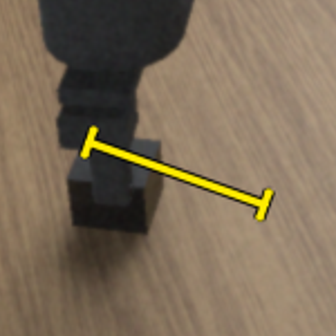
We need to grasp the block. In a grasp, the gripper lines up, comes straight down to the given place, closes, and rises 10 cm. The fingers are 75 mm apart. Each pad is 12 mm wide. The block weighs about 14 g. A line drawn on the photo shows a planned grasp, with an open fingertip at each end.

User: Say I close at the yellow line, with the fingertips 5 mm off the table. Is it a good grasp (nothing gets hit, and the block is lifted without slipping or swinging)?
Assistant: No.
